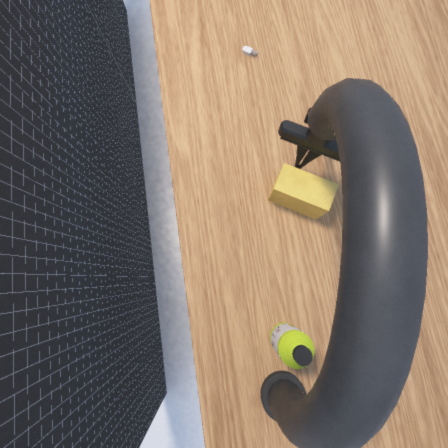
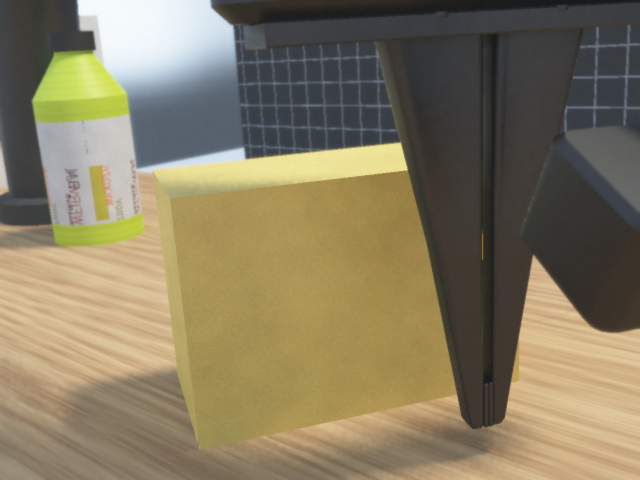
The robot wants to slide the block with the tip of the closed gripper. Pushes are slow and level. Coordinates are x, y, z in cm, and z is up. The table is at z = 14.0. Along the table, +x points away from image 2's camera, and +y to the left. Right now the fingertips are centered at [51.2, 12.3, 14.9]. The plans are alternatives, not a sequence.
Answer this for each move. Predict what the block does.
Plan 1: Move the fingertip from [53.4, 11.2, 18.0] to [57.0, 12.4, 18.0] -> It slides, and turns counterclockwise by about 15° (seen from above).
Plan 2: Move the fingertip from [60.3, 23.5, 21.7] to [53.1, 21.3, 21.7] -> It slides, and turns counterclockwise by about 35° (seen from above).
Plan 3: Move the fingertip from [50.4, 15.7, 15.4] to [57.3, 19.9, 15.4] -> It slides, and turns clockwise by about 35° (seen from above).
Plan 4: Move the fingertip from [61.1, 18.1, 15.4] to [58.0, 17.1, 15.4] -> It slides along with almost no turn.
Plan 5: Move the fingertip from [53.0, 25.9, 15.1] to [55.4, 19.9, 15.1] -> It slides along with almost no turn.
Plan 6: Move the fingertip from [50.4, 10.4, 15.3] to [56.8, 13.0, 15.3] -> It slides, and turns counterclockwise by about 15° (seen from above).
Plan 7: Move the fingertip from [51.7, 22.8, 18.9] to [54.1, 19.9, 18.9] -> It slides along with almost no turn.
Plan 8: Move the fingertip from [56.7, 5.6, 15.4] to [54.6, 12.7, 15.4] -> It slides, and turns clockwise by about 20° (seen from above).
